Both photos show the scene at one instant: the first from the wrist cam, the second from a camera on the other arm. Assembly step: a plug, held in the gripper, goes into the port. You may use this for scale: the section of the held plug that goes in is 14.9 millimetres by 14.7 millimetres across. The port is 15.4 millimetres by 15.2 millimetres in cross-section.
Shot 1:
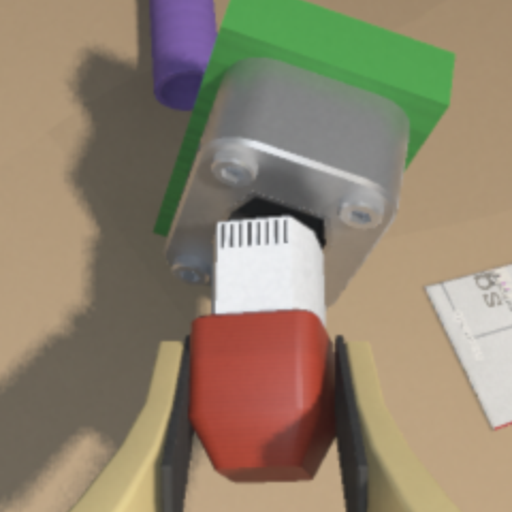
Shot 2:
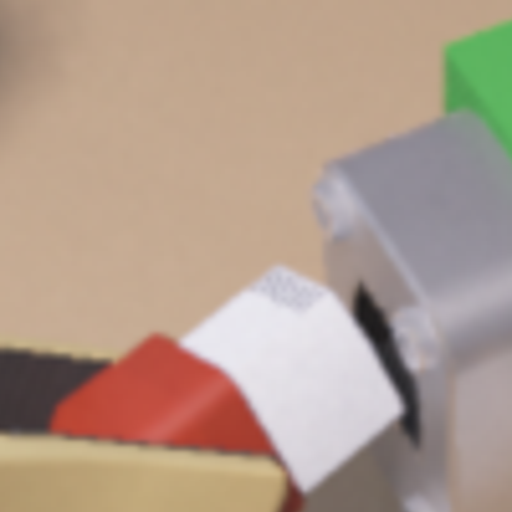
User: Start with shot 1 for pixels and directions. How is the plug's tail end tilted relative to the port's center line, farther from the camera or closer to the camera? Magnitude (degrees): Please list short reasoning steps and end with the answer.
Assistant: If it were straight, the plug would be seen about 58° from end-on
It's seen about 68° from end-on
Its tail end leans 68 - 58 = 10° farther from the camera, so its tip points closer to the camera
Final answer: 10° farther

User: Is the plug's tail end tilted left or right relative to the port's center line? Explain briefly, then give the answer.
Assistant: Tip at (265, 238)
30 mm back along its center line: (265, 457)
If it were straight, that would be at (213, 439)
The difference has a component of 55.0 px right
At about 7.92 px/mm, that's 55.0 / 7.92 = 6.9 mm
Its tail end leans asin(6.9 / 30) = 13° that way, so its tip points left
Final answer: Right

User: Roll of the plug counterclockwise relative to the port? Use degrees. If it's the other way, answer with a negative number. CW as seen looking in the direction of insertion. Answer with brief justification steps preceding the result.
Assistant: Across its tip, its midline runs from (216, 242) to (315, 234)
Matched to the port, that would run from (215, 233) to (313, 242)
So it's rolled about 26° counterclockwise
Final answer: 26

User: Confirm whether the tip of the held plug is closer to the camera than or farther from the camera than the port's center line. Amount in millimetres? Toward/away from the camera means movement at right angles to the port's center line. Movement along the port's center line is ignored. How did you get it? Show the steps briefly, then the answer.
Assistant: Shot 1: tip at (265, 238), port at (276, 233)
Shot 2: tip at (336, 333), port at (386, 359)
Let g be the gap along the axis, d the offset away from shot 1's camera, and s the offset to the right in shot 1
s ≈ -1.4 mm
In shot 1 it looks 1.1 mm out along the axis: 0.85 g + 0.53 d = 1.1
In shot 2 it looks -4.4 mm across the axis (down is positive): 0.68 d + 0.73 s = -4.4
Solving: g = 4.4 mm, d = -5.0 mm
Final answer: 5.0 mm closer
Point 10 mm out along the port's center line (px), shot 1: (262, 290)
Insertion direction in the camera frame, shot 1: [0.21, -0.73, 0.65]
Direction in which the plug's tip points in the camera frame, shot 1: [0.00, -0.86, 0.52]
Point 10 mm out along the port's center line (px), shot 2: (297, 397)
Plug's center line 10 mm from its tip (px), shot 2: (260, 395)
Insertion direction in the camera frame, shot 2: [0.86, -0.34, 0.38]
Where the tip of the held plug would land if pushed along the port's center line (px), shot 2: (375, 317)
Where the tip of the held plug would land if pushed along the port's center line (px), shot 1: (271, 213)
